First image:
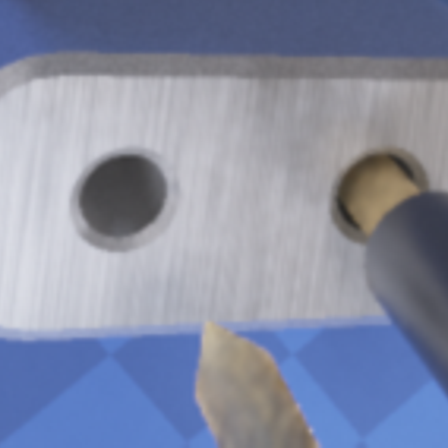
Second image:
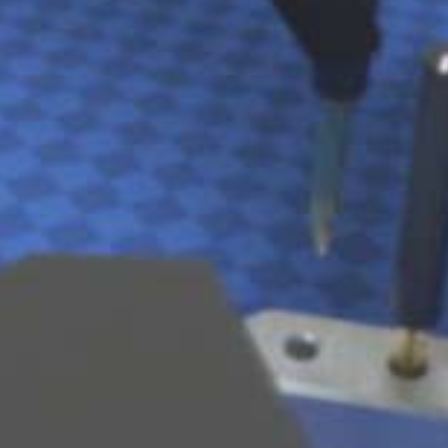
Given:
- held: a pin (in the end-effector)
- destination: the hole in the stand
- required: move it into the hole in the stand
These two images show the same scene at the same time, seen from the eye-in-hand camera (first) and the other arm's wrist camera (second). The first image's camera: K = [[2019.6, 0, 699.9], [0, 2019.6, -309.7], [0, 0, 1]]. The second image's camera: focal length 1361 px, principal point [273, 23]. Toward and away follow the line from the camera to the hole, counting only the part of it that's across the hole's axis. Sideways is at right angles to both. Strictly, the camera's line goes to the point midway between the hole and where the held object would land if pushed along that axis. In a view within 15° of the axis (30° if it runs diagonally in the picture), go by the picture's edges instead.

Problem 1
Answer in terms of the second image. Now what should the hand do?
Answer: Tilt the pin's rear end 2 deg further from the camera, pivoting on its tip. Shift the pin 1.6 mm to the left and 0.6 mm further from the camera. Then push it straight in.
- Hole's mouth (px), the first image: [125, 199]
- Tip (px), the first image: [209, 326]
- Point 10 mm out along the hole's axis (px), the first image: [148, 246]
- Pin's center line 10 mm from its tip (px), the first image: [242, 394]
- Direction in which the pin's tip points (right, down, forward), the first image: [-0.44, -0.18, 0.88]
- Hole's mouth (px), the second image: [302, 347]
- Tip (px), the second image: [320, 253]
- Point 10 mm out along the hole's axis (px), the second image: [306, 308]
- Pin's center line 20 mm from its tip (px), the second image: [329, 171]
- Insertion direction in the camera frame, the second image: [-0.07, 0.89, 0.45]
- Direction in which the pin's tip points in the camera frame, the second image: [-0.07, 0.87, 0.49]
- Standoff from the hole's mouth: 24.3 mm
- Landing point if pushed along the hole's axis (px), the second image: [310, 349]
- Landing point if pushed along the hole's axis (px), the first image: [145, 204]
